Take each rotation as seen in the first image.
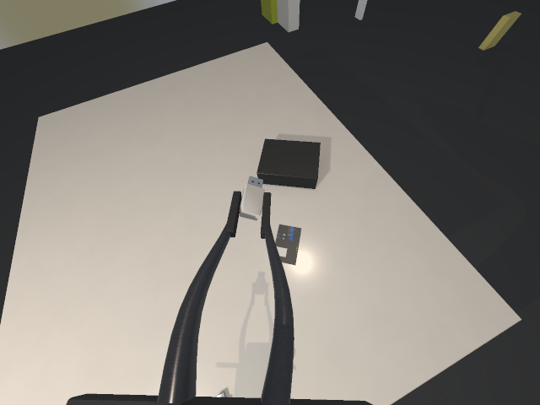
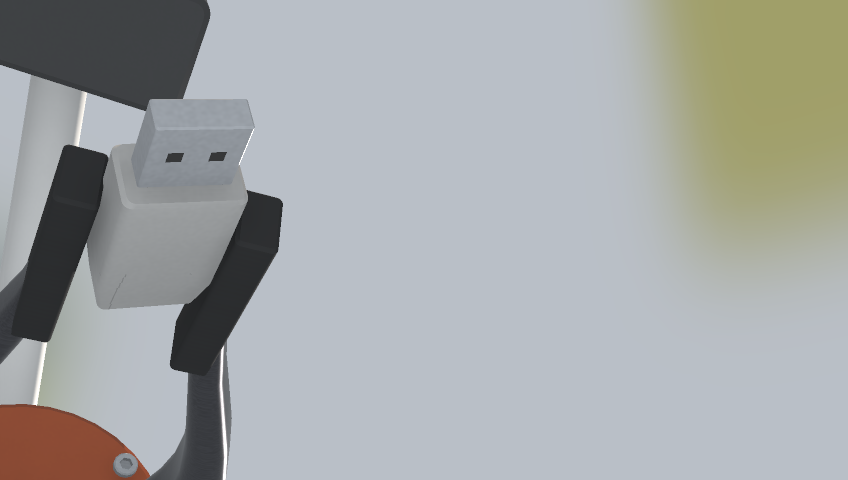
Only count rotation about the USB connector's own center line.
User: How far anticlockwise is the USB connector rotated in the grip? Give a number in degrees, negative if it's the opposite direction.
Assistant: -18
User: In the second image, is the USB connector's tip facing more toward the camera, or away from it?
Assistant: toward
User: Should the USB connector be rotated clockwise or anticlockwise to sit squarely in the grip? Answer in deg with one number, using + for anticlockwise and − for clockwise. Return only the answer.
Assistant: 18
